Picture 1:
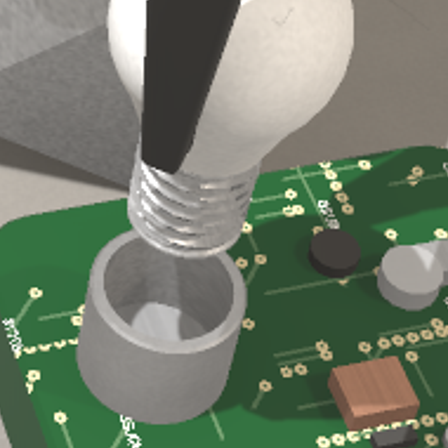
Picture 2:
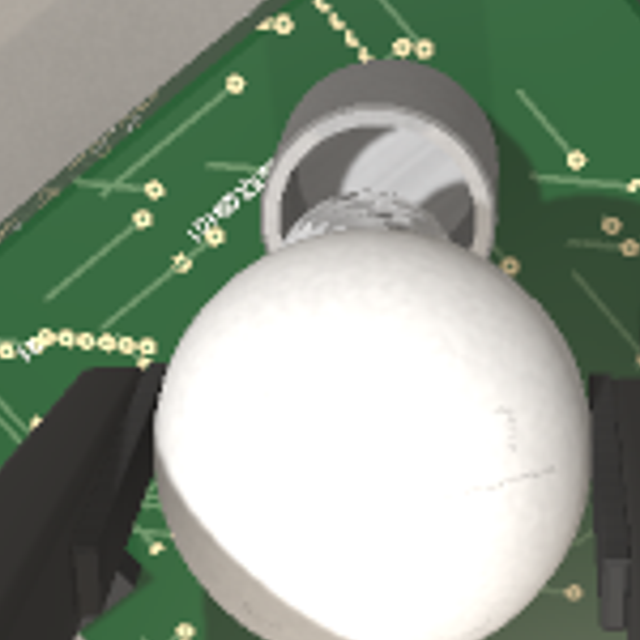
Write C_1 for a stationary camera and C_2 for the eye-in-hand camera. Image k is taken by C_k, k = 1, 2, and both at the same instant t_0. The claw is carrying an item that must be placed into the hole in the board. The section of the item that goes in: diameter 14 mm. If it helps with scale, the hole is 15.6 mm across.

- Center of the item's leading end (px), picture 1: x=184, y=216
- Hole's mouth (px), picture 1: x=168, y=286
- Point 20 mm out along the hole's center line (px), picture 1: x=192, y=179
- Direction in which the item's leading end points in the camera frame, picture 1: [-0.08, 0.76, 0.64]
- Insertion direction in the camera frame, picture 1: [-0.05, 0.72, 0.70]
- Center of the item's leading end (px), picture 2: x=367, y=277
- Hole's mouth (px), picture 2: x=377, y=220
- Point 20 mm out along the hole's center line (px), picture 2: x=358, y=310
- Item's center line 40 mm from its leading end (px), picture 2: x=375, y=522
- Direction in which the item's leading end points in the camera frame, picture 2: [-0.10, -0.35, 0.93]
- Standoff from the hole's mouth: 13.2 mm
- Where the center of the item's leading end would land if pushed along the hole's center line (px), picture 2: x=379, y=220
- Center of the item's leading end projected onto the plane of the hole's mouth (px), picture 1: x=169, y=285
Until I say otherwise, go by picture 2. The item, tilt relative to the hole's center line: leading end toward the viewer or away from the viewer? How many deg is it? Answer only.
Away, 1°
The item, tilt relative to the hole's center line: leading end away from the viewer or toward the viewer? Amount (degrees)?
Away, 1°
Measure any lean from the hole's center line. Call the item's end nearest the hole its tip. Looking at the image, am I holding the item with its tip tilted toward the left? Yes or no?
Yes
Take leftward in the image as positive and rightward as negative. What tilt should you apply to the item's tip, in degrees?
-5°
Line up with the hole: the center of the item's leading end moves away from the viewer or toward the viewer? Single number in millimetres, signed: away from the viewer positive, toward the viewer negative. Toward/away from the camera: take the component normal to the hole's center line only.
0.0
